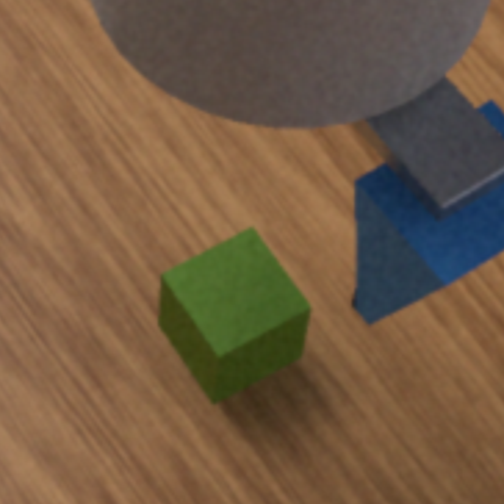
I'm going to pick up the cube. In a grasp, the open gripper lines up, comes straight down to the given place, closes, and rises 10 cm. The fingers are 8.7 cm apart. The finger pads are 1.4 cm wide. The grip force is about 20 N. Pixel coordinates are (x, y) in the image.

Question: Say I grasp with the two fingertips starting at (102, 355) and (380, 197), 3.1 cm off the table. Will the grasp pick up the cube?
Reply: No
